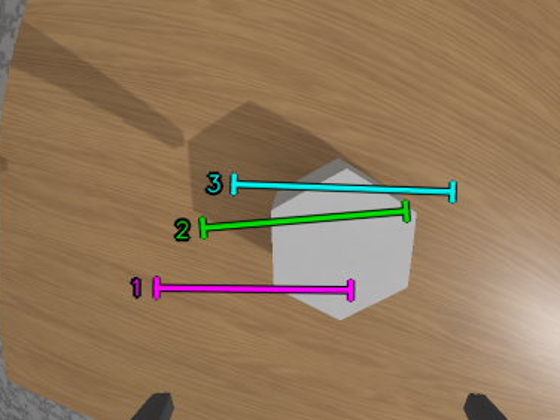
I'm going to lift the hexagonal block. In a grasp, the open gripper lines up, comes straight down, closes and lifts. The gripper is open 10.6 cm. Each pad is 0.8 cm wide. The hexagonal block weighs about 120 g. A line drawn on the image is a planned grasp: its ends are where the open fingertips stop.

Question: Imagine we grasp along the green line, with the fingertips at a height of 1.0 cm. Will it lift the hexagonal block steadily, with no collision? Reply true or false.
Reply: true
